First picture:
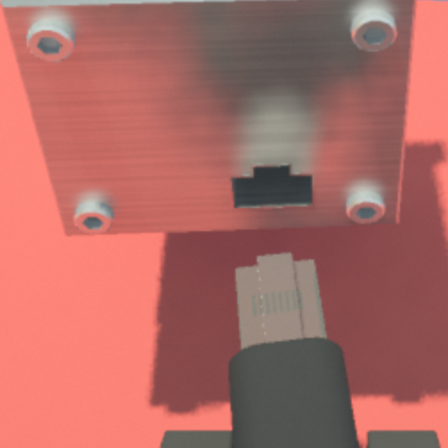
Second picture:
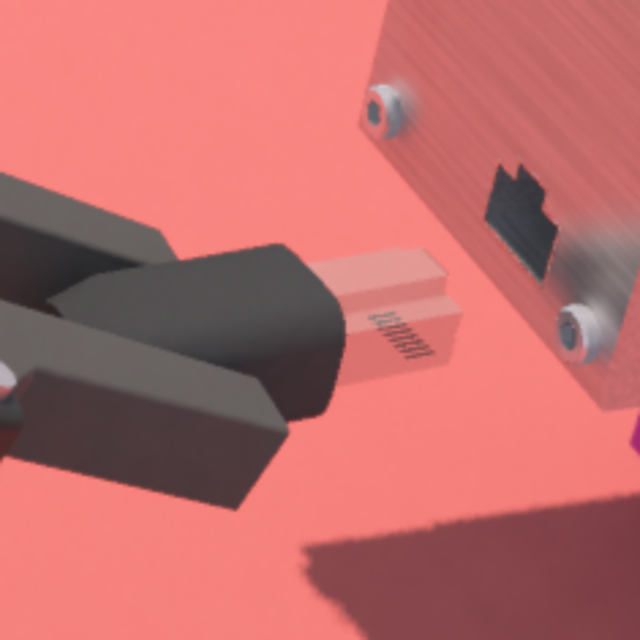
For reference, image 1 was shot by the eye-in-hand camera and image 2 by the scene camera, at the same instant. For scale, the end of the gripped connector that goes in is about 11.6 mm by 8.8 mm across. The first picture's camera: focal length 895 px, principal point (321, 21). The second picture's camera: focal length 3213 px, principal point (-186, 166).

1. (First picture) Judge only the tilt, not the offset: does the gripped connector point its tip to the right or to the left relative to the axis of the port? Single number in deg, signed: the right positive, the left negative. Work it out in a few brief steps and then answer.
Tip at (275, 276)
20 mm back along its center line: (290, 403)
If it were straight, that would be at (276, 404)
The difference has a component of 13.6 px to the right
At about 7.63 px/mm, that's 13.6 / 7.63 = 1.8 mm
Its tail end leans asin(1.8 / 20) = 5° that way, so its tip points to the left
So: -5
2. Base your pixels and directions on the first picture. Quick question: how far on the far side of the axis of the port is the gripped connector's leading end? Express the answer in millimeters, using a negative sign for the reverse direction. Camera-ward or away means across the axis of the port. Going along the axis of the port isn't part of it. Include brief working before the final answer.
The first picture: tip at (275, 276), port at (272, 191)
The second picture: tip at (426, 305), port at (520, 223)
Let g be the gap along the axis, d the offset away from the first picture's camera, and s the offset to the right in the first picture
s ≈ 0.3 mm
In the first picture it looks 12.4 mm out along the axis: 0.76 g + 0.65 d = 12.4
In the second picture it looks 7.1 mm across the axis (down is positive): 0.78 d + 0.63 s = 7.1
Solving: g = 8.7 mm, d = 8.9 mm
So: 8.9
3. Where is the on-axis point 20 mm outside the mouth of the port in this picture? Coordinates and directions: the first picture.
(273, 307)
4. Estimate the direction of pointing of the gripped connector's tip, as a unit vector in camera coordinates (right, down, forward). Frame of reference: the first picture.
[-0.14, -0.62, 0.78]
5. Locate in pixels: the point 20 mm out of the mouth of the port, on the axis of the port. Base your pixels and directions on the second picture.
(345, 243)
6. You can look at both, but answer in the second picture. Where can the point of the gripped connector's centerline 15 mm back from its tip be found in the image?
(301, 329)
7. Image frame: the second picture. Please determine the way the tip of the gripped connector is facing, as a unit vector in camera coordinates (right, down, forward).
[0.91, -0.14, 0.40]
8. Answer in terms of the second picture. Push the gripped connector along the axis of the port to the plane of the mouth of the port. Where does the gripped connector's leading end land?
(501, 296)
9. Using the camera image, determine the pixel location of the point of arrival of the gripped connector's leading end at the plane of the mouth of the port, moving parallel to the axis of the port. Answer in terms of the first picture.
(274, 229)
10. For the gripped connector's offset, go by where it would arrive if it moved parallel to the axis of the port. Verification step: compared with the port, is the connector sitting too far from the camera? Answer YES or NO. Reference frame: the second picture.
YES
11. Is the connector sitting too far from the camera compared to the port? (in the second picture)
Yes
